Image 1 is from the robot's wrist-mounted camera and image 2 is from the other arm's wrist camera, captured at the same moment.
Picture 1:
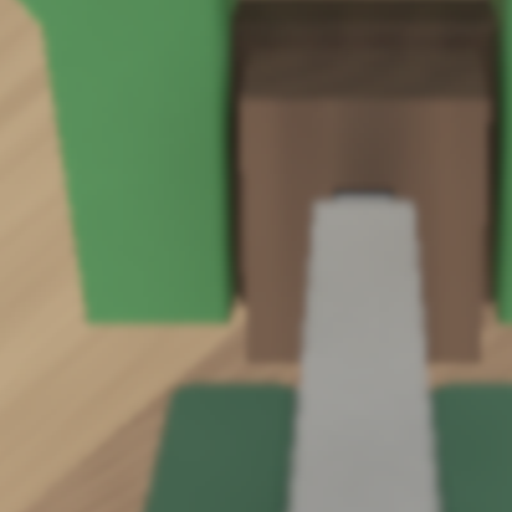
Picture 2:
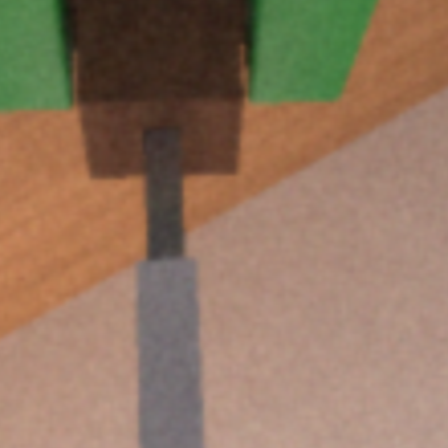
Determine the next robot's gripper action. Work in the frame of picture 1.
It's lined up and straight, so guide it straight in.
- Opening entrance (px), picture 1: [364, 234]
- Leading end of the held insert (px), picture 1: [364, 235]
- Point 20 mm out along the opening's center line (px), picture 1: [364, 344]
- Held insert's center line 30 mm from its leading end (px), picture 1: [364, 415]
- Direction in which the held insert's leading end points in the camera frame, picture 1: [0.00, -0.42, 0.91]
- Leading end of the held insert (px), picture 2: [162, 142]
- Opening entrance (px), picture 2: [162, 141]
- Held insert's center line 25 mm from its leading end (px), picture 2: [170, 404]
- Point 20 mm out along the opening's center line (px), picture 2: [168, 346]
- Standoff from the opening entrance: 0.1 mm
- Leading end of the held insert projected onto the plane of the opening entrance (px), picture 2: [162, 141]
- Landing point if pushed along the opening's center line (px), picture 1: [364, 234]
